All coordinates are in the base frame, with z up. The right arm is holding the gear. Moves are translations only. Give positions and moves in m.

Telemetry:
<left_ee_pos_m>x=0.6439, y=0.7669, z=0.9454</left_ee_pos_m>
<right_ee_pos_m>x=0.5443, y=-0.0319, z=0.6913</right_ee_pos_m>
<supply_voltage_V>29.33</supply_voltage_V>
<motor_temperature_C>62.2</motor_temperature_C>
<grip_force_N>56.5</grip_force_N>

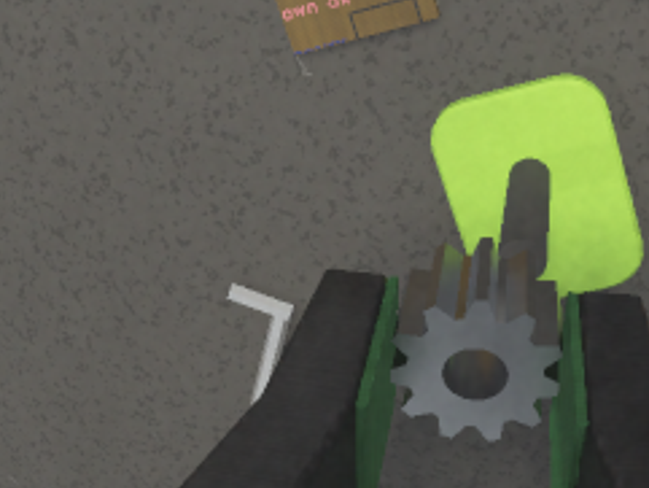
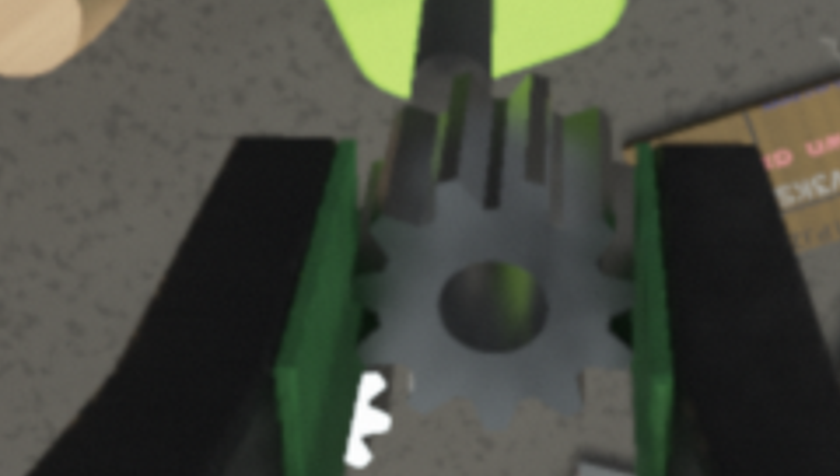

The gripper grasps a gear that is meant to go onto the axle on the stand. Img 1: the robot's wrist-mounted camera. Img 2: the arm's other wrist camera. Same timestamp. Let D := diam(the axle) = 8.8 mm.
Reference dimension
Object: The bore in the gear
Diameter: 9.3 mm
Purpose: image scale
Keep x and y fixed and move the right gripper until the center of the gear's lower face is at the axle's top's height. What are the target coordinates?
x=0.5443, y=-0.0319, z=0.6746
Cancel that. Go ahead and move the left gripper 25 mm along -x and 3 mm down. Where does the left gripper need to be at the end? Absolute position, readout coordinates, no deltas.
x=0.6189, y=0.7669, z=0.9424
